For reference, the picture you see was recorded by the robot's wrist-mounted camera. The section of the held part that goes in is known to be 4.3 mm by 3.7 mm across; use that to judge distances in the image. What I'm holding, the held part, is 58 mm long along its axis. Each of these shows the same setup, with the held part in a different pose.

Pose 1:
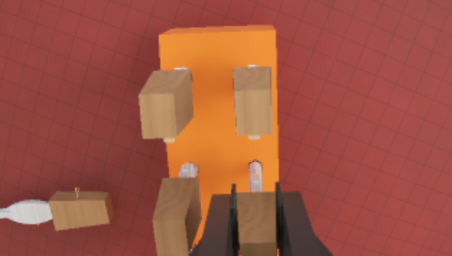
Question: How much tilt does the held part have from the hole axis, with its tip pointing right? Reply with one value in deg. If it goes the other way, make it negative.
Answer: 0
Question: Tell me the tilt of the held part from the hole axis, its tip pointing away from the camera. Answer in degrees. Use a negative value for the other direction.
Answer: 0
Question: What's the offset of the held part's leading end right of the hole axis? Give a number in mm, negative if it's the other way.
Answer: 0.0

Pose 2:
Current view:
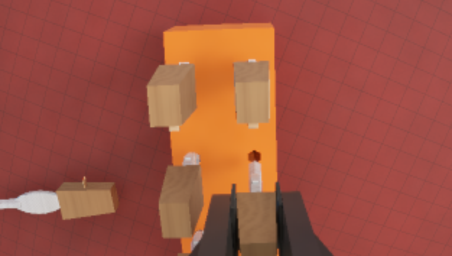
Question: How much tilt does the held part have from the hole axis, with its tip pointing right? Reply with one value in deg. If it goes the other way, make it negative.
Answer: 0
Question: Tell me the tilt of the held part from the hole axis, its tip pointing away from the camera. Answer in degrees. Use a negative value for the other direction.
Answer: 0
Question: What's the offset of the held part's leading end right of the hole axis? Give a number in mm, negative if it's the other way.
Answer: 0.0

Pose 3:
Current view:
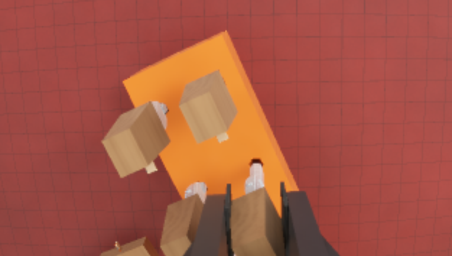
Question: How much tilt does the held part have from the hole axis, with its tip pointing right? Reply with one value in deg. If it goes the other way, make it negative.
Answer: 0
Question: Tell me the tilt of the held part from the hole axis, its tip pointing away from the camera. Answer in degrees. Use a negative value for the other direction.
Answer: 0
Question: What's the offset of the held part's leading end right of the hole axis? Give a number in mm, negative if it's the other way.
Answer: 0.1
